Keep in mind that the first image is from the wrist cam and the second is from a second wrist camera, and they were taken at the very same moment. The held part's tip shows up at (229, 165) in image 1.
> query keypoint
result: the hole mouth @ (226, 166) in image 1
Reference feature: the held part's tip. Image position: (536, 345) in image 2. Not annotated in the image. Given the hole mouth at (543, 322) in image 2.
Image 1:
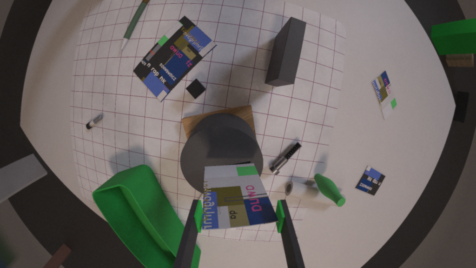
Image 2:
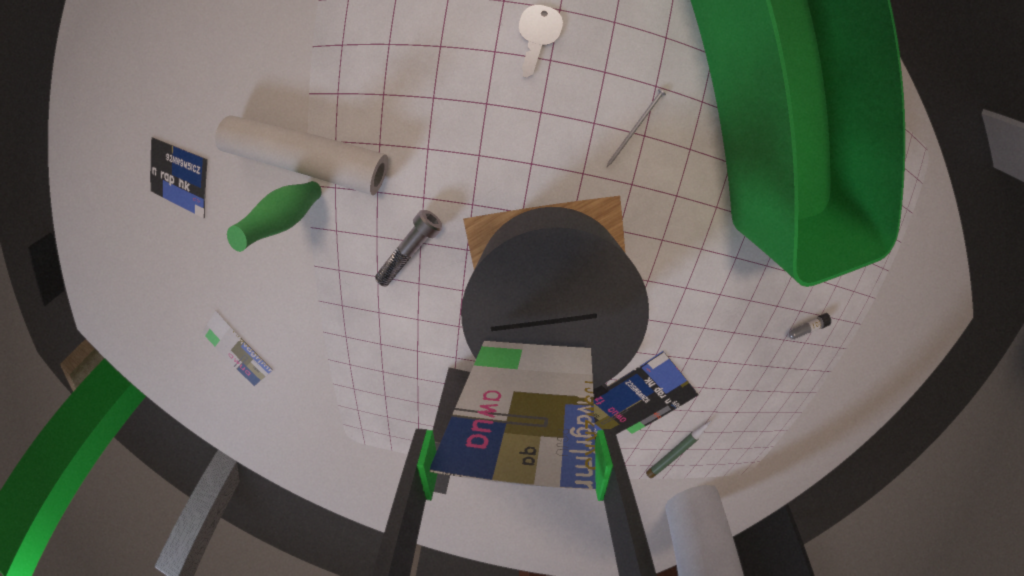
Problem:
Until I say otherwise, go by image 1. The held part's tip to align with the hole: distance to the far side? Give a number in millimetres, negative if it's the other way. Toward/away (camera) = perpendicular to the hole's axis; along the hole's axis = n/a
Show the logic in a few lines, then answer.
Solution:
Image 1: tip at (229, 165), hole at (226, 166)
Image 2: tip at (536, 345), hole at (543, 322)
Let g be the gap along the axis, d the offset away from image 1's camera, and s the offset to the right in image 1
s ≈ 2.9 mm
In image 1 it looks -0.9 mm out along the axis: 0.52 g + 0.85 d - 0.01 s = -0.9
In image 2 it looks 11.3 mm out along the axis: 0.46 g - 0.89 d - 0.07 s = 11.3
Solving: g = 10.5 mm, d = -7.5 mm
=> 7.5
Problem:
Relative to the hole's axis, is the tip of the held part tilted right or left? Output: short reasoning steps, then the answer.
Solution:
Tip at (229, 165)
50 mm back along its center line: (235, 194)
If it were straight, that would be at (230, 195)
The difference has a component of 5.0 px right
At about 1.18 px/mm, that's 5.0 / 1.18 = 4.2 mm
Its tail end leans asin(4.2 / 50) = 5° that way, so its tip points left
=> left
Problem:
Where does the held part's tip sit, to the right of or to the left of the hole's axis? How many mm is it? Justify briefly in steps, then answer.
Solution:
Tip at (229, 165), hole at (226, 166)
Gap along the axis ≈ 10.6 mm
Pushed straight in, it lands at (229, 160)
Its miss has a component of 2.5 px right
Scale that way ≈ 0.86 px/mm
Offset = 2.5 / 0.86 = 2.9 mm
=> right, 2.9 mm
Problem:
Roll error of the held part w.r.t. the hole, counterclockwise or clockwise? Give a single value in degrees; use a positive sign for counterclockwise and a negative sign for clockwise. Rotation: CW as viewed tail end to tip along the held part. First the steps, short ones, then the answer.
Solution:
Across its tip, its midline runs from (206, 166) to (252, 163)
Matched to the hole, that would run from (206, 170) to (252, 160)
So it's rolled about 10° clockwise
=> -10
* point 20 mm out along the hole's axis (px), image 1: (226, 175)
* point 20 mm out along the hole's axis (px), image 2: (543, 342)
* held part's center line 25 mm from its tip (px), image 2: (531, 374)
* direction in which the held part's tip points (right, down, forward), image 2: [0.15, -0.38, 0.91]
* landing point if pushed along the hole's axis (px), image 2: (537, 335)
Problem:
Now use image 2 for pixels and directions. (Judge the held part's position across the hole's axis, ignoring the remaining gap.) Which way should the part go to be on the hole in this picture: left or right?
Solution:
right
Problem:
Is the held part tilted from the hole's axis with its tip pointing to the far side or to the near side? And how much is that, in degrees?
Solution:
near side, 1°
